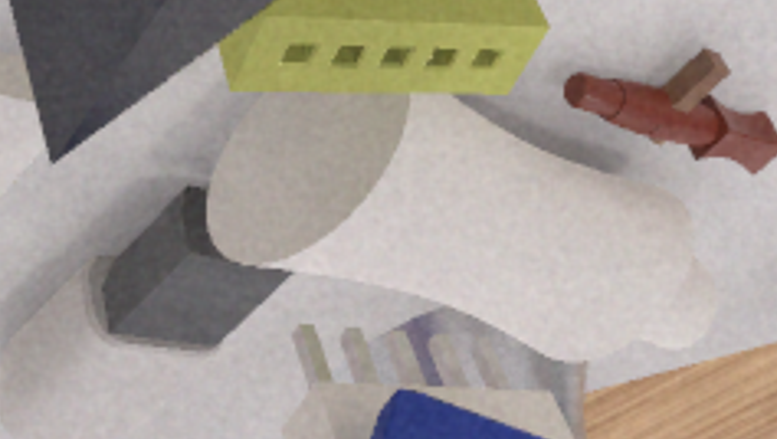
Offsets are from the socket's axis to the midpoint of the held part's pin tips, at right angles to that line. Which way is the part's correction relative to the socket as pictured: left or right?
Right
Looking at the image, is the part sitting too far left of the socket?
Yes
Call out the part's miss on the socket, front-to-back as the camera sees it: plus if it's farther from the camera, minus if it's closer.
+15.1 mm
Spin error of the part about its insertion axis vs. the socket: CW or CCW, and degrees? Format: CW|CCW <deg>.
CW 11.2
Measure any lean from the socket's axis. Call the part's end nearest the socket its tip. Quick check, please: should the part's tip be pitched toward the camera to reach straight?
Yes
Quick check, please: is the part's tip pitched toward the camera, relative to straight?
No
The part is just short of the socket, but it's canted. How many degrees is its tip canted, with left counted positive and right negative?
+3.5°
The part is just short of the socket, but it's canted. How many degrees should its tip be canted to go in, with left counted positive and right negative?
-3.5°
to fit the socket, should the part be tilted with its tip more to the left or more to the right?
right
